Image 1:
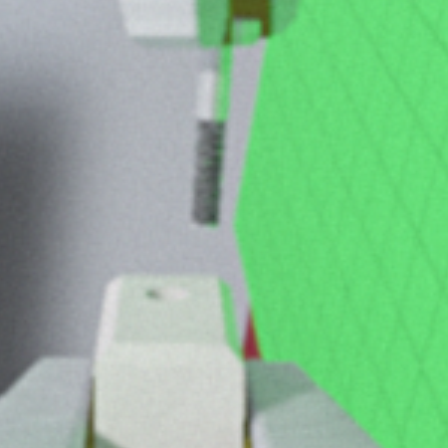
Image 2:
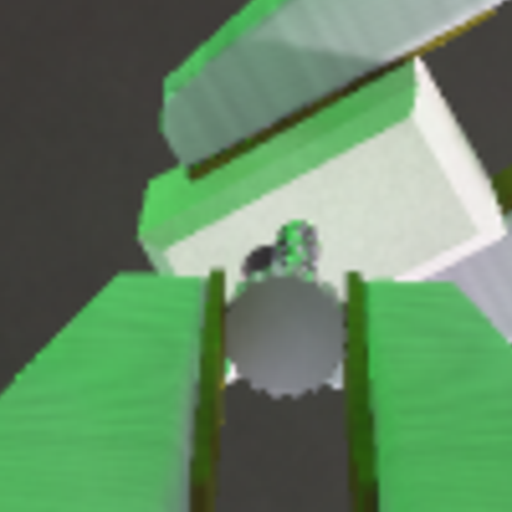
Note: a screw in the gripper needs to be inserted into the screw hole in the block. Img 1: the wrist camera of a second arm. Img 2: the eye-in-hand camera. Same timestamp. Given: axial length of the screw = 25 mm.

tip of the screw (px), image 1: (204, 224)
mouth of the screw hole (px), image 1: (166, 293)
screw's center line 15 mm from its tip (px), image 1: (213, 101)
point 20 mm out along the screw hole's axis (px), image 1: (167, 138)
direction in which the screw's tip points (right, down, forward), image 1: [-0.06, 0.99, 0.15]
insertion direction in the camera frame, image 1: [0.00, 0.99, 0.16]
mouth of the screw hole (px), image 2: (270, 273)
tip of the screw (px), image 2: (298, 241)
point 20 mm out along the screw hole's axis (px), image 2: (268, 357)
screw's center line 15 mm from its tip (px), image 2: (290, 295)
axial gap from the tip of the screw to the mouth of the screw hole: 10.4 mm
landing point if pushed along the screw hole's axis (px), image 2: (298, 204)
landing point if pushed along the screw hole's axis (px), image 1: (203, 307)
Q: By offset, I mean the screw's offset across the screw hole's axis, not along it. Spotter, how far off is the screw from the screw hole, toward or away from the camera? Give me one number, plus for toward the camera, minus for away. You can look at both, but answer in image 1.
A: +5.4 mm
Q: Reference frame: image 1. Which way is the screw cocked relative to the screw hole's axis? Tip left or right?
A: left
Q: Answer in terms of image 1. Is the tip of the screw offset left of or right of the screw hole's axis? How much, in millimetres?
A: 4.6 mm right
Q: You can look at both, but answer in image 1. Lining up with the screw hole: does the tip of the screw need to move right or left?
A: left
